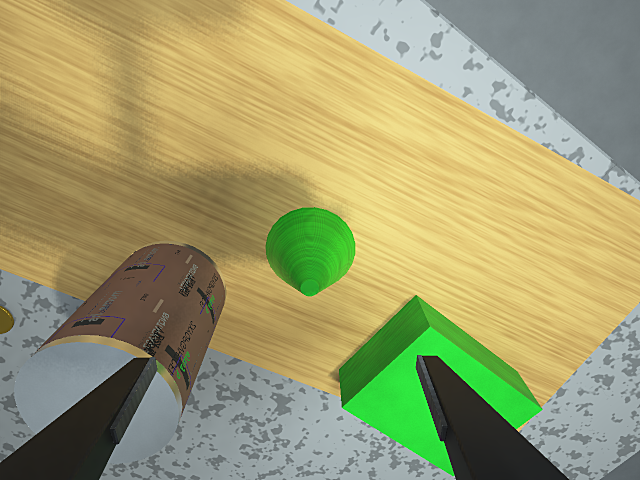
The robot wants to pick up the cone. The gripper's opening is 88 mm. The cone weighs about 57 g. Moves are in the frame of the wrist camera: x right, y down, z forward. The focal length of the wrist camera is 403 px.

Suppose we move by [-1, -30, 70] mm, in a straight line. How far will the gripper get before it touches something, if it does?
All the way
